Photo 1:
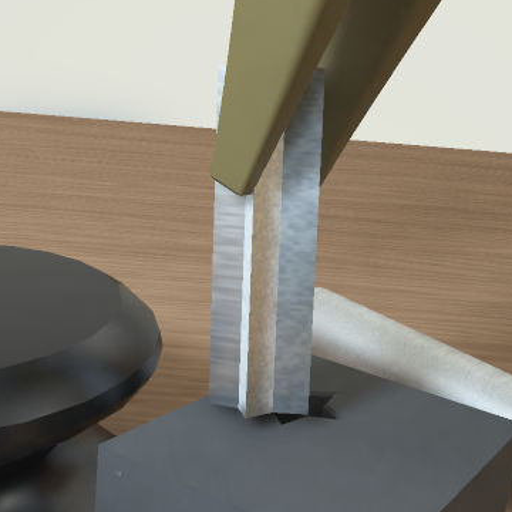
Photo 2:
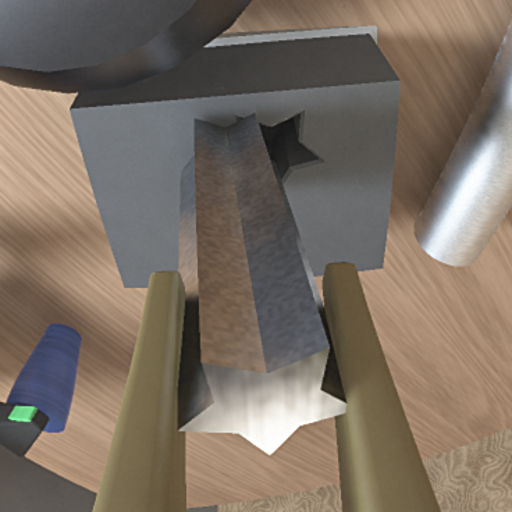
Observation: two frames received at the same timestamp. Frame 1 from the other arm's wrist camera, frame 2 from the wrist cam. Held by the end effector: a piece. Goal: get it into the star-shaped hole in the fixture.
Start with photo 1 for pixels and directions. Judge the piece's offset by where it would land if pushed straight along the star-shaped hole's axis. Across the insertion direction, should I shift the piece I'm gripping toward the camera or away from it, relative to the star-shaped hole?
I should shift it away from the camera.
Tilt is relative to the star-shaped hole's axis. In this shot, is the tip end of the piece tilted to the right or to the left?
It's tilted to the right.
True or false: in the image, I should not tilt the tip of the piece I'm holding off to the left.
False
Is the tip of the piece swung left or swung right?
It's swung right.
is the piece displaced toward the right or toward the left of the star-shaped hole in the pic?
toward the left
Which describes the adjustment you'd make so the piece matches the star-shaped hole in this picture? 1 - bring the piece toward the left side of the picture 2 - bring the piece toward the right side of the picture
2
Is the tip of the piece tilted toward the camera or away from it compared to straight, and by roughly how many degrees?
Toward the camera, 8°
